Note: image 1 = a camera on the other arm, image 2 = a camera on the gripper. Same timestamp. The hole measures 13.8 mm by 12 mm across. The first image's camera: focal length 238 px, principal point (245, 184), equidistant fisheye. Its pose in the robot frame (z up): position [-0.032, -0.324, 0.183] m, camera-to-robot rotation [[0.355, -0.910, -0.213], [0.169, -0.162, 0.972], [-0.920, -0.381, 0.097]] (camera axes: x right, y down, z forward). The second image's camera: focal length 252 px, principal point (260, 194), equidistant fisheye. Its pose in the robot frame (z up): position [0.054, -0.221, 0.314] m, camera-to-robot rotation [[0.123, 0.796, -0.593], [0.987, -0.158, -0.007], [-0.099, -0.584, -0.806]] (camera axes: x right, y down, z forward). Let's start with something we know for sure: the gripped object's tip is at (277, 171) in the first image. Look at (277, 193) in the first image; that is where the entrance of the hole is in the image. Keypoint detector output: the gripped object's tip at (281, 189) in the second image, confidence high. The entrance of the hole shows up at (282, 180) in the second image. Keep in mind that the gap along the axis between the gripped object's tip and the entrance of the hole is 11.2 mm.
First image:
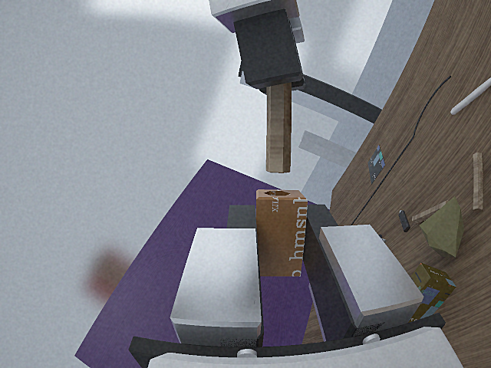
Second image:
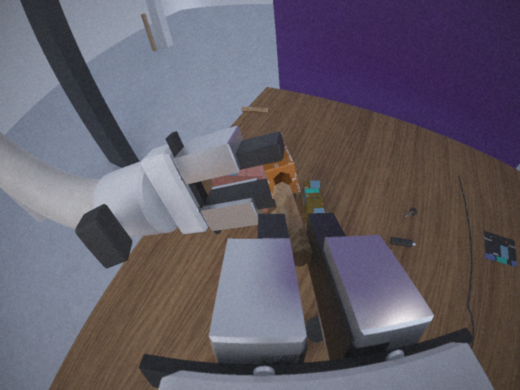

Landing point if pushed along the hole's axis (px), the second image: (279, 181)
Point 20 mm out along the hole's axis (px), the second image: (287, 196)
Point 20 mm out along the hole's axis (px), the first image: (278, 153)

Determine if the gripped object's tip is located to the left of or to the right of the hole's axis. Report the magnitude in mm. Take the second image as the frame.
Left, 3 mm
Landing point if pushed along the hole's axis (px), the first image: (277, 194)

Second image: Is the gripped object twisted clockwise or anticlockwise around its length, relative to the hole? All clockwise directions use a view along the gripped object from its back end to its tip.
Clockwise

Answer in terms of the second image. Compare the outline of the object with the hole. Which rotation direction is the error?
Clockwise
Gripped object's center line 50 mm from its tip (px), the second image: (296, 242)

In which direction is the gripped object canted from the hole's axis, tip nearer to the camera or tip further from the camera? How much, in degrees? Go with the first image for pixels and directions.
0 degrees

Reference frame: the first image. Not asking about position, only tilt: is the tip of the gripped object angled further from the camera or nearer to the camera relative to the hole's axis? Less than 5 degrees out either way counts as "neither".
neither

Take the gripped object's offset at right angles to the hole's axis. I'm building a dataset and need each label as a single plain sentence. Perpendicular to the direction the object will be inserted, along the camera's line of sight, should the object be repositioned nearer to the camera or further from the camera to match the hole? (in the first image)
It should be repositioned further from the camera.
